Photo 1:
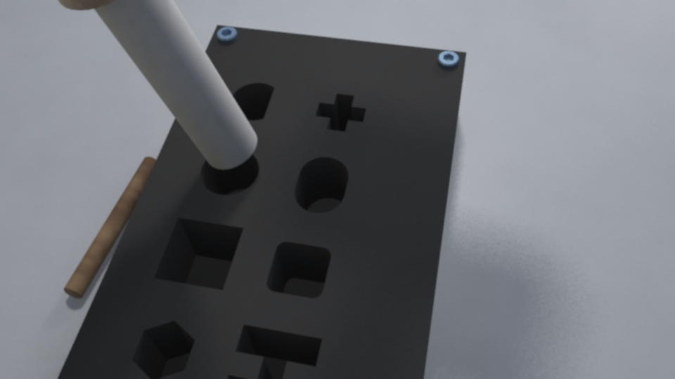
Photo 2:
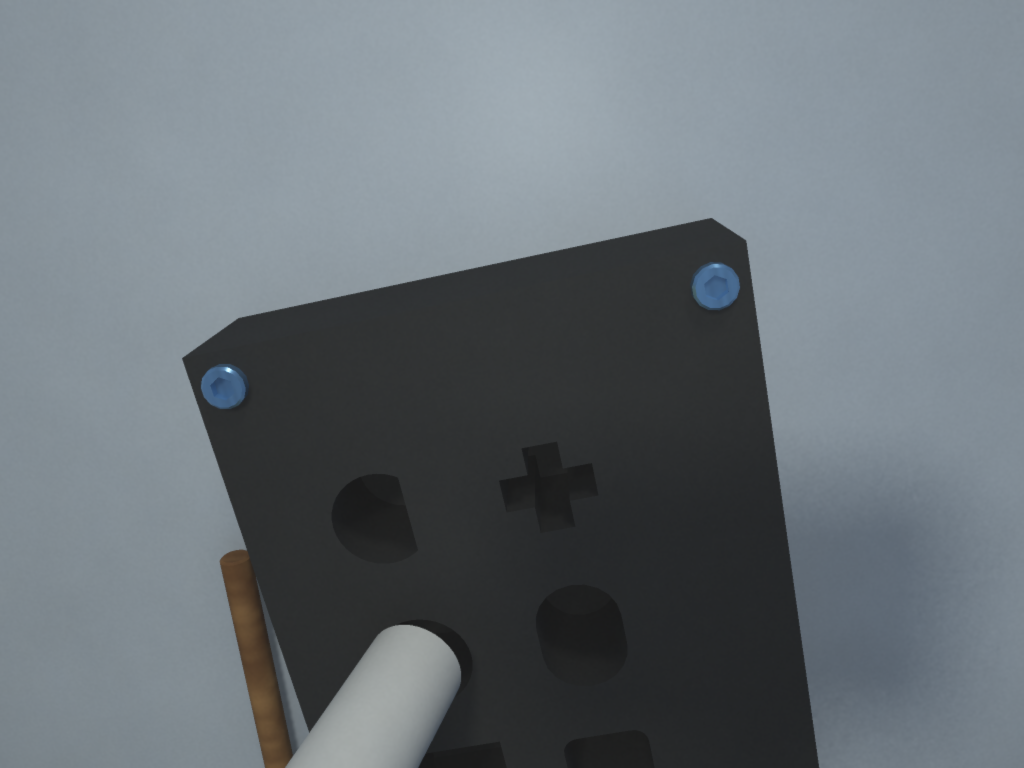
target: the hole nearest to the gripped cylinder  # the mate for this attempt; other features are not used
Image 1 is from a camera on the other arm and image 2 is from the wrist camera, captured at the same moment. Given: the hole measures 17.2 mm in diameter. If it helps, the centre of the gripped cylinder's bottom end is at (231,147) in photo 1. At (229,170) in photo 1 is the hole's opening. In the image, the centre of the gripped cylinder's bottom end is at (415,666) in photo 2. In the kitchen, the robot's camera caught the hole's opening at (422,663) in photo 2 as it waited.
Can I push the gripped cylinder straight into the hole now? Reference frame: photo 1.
Not yet. Swing the gripped cylinder's back end 13.4° right and 7.5° to the near side, pivoting on its tip. Shift the gripped cylinder 2.5 mm left and 3.1 mm to the near side. Then guide it straight in.
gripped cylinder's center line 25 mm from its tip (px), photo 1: (190,86)
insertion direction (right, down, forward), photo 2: [0.03, -0.30, 0.95]
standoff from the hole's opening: 6.3 mm
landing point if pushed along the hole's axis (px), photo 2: (420,643)
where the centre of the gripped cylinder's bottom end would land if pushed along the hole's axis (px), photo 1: (235,160)
